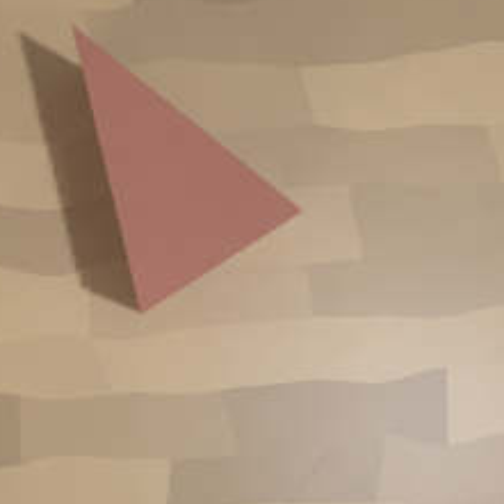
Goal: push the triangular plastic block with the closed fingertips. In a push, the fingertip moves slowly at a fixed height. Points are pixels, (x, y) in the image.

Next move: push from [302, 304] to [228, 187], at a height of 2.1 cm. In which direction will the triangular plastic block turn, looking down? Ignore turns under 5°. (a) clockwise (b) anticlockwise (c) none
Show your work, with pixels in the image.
In the image, it goes mostly up.
The center of mass is at [169, 194].
The push's line passes right of the center of mass.
Pushing up, right of the center of mass, turns it counterclockwise.
Answer: b
